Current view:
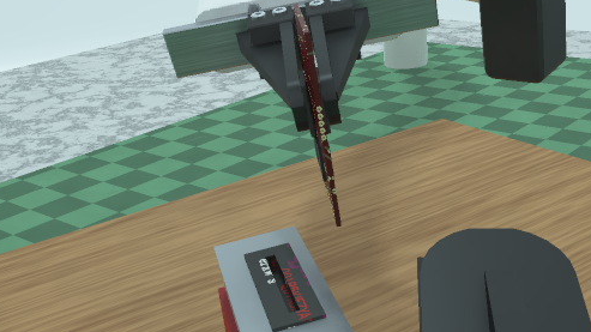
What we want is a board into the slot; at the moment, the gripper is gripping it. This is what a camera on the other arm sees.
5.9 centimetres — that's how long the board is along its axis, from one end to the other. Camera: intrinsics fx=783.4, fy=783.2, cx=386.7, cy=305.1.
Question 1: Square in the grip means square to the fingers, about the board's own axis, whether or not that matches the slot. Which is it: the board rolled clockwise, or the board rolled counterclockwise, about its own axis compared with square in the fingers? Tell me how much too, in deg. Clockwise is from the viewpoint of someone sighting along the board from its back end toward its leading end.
3° counterclockwise

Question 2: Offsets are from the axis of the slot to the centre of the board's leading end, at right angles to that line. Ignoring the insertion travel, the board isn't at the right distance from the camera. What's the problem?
It's too far from the camera.

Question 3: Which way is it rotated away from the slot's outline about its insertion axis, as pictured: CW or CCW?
CW

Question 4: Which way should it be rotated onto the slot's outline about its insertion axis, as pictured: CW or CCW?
CCW

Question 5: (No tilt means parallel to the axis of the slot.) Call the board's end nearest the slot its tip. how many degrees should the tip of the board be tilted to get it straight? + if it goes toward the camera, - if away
+2°

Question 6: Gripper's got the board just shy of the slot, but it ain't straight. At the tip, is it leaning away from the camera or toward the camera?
Away

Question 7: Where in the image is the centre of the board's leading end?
(331, 200)

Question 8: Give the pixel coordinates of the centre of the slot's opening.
(281, 281)

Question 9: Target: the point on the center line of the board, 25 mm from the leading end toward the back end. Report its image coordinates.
(319, 129)

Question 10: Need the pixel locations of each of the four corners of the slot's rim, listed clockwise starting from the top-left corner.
(264, 257), (274, 254), (300, 309), (289, 312)

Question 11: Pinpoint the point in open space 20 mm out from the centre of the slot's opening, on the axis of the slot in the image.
(268, 227)

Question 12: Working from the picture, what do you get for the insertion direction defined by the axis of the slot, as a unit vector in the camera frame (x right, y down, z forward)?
[0.13, 0.84, 0.52]

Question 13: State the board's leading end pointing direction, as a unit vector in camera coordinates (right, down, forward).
[0.11, 0.83, 0.54]

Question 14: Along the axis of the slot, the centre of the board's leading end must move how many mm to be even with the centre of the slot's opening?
20.2 mm

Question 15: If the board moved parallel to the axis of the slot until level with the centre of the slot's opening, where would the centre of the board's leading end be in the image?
(341, 254)

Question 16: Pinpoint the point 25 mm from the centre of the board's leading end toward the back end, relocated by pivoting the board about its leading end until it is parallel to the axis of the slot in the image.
(318, 128)
